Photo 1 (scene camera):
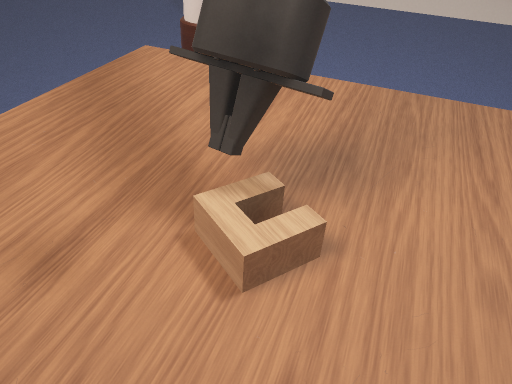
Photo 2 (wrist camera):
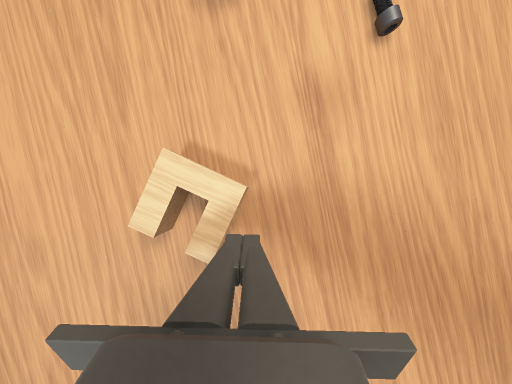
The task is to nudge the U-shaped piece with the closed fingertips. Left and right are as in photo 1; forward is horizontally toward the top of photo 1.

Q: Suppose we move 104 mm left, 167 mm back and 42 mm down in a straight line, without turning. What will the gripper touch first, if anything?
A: Nothing
